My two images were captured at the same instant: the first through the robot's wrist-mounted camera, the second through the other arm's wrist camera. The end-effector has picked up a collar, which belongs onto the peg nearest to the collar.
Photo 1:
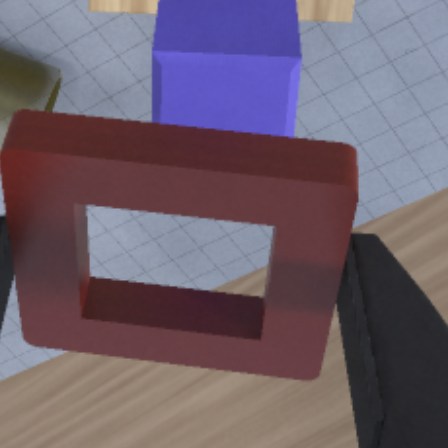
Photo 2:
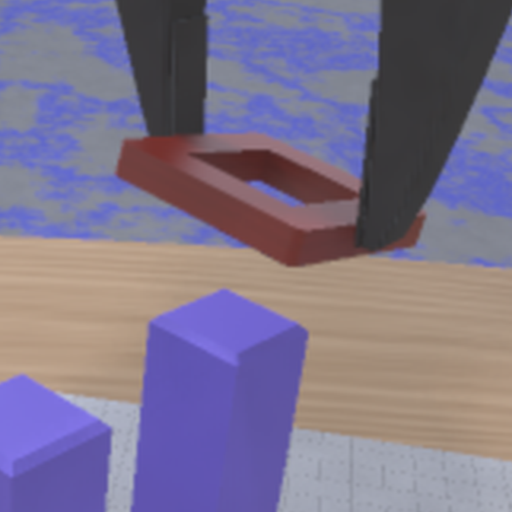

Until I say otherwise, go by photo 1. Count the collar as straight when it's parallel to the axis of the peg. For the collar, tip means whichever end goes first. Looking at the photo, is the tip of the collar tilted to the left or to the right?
To the right.

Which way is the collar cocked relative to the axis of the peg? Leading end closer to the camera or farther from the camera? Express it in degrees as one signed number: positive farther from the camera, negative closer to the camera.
-9
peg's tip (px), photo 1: (223, 120)
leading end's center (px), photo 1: (178, 232)
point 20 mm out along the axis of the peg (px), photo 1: (221, 228)
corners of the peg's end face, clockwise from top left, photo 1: (161, 66), (290, 71), (281, 171), (160, 165)
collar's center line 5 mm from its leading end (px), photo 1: (173, 269)
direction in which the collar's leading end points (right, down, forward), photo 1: [0.13, -0.65, 0.75]
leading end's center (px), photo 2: (269, 210)
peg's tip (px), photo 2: (230, 319)
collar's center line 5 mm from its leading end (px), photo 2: (277, 180)
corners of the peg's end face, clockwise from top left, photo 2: (160, 314), (224, 288), (299, 323), (237, 353)
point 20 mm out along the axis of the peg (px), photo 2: (244, 206)
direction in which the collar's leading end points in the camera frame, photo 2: [-0.21, 0.83, 0.52]
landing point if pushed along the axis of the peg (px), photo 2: (252, 330)
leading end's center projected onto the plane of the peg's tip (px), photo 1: (186, 117)
